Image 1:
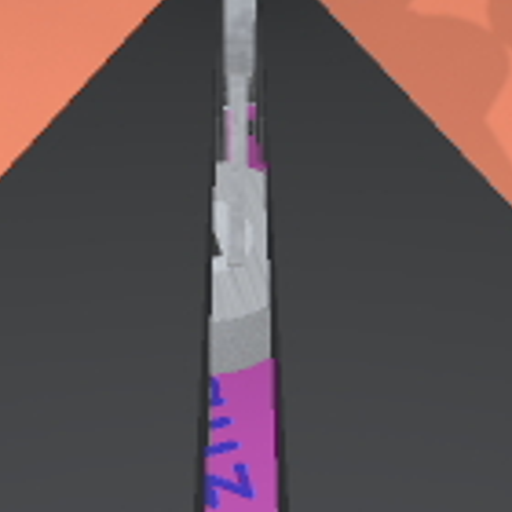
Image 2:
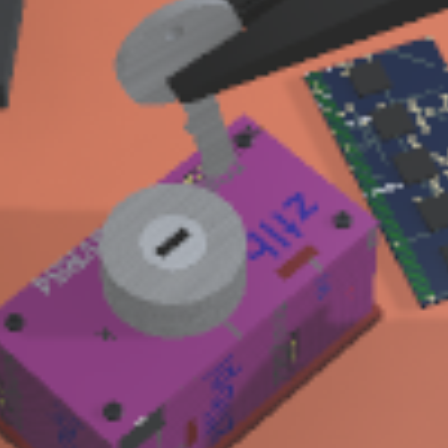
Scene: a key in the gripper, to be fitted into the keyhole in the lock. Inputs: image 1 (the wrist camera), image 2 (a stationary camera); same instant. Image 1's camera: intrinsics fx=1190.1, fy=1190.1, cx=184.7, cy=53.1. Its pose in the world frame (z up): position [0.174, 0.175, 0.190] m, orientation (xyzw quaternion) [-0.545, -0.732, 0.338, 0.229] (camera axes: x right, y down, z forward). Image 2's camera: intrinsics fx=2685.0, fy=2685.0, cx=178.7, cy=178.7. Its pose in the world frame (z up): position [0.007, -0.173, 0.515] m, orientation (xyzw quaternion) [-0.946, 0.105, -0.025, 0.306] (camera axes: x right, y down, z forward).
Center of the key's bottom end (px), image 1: (235, 261)
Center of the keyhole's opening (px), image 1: (206, 236)
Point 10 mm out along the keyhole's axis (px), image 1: (204, 191)
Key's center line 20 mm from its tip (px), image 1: (237, 140)
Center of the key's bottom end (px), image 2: (219, 171)
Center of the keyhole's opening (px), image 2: (172, 242)
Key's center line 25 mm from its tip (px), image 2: (197, 107)
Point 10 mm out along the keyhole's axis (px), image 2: (171, 215)
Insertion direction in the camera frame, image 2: [0.02, 0.58, 0.81]
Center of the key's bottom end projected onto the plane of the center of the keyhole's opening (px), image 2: (219, 202)
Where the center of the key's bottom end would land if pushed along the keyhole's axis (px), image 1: (236, 311)

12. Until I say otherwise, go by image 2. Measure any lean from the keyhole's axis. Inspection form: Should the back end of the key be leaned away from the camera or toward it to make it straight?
The back end should be leaned 4° away from the camera.

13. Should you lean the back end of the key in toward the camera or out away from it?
away

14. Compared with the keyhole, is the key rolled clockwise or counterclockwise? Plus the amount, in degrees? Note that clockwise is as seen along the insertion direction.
16 deg clockwise

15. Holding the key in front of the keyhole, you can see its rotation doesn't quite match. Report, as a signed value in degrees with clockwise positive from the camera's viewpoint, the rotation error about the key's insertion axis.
+16 degrees

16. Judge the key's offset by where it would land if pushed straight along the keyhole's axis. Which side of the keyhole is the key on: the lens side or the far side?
the far side

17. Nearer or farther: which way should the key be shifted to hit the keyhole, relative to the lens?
Nearer

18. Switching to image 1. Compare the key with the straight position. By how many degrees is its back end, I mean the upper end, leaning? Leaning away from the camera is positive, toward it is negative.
+10°
